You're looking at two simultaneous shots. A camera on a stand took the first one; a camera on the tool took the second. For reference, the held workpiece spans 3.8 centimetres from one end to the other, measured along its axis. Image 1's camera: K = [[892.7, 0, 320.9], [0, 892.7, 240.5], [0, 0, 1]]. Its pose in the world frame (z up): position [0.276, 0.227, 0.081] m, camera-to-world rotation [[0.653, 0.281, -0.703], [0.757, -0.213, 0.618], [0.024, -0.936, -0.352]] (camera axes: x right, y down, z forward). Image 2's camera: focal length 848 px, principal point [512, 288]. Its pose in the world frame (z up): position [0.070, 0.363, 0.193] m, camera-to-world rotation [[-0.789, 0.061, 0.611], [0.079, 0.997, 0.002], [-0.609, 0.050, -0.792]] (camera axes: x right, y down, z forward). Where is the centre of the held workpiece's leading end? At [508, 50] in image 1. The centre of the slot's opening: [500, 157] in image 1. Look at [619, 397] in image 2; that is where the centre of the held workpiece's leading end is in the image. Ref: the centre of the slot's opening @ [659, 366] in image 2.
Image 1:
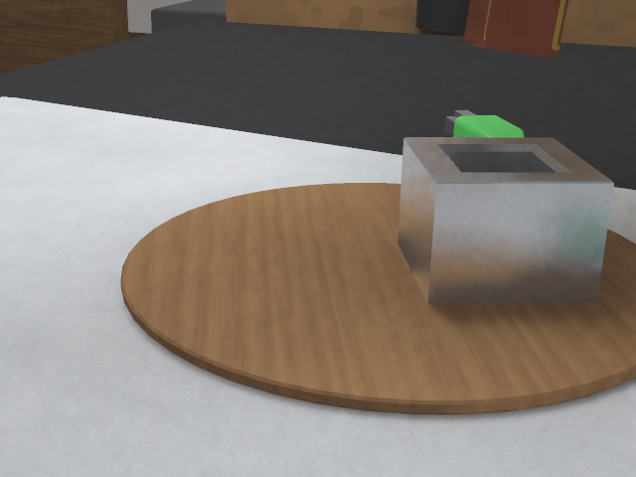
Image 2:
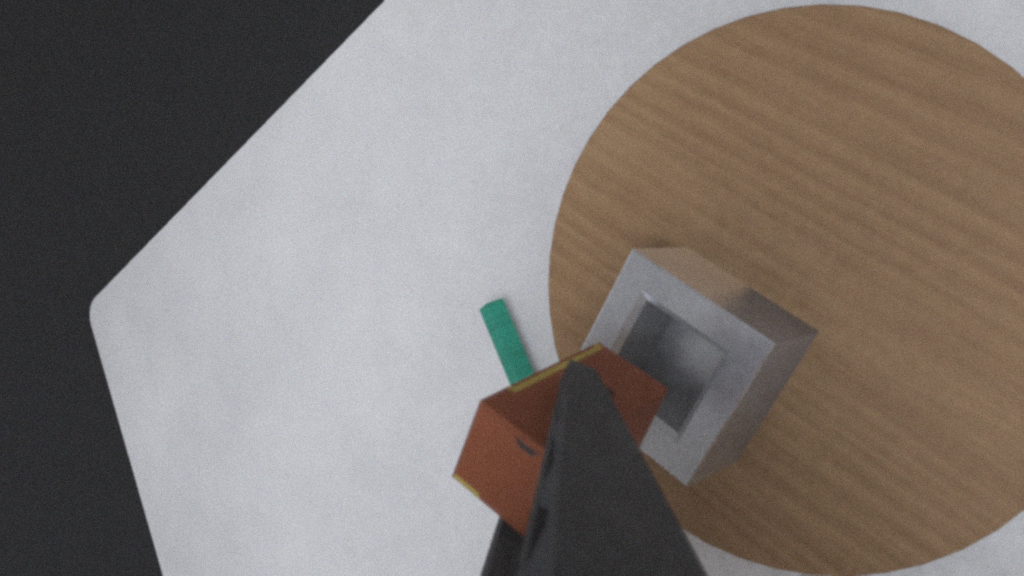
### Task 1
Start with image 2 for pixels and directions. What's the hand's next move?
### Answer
Tilt the held workpiece's back end 8 deg up in the image, pivoting on its tip. Shift the held workpiece 4 mm up in the image and 2 mm farther from the camera. Then slide it straight in.
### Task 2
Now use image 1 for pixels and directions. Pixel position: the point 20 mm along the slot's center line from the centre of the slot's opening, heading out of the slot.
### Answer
[509, 66]
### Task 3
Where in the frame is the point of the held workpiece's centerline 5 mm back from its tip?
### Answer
[512, 27]
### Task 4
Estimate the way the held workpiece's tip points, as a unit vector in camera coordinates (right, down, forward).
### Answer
[-0.13, 0.96, 0.25]
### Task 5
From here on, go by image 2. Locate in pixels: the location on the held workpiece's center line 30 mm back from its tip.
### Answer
[530, 452]
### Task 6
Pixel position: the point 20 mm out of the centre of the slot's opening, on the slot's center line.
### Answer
[611, 378]
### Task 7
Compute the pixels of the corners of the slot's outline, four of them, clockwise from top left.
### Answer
[643, 299], [721, 354], [674, 434], [602, 377]
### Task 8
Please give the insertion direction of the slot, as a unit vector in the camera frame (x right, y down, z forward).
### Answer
[0.61, -0.05, 0.79]
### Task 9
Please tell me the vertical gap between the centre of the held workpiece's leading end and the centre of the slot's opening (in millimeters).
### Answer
23 mm
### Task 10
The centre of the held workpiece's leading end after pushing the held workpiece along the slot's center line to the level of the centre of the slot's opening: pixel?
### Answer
[673, 381]
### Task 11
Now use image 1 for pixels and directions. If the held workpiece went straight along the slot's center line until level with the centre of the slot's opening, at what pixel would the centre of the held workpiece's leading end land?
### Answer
[498, 152]
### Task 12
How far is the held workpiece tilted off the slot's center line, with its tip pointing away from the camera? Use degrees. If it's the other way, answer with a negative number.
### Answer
-7
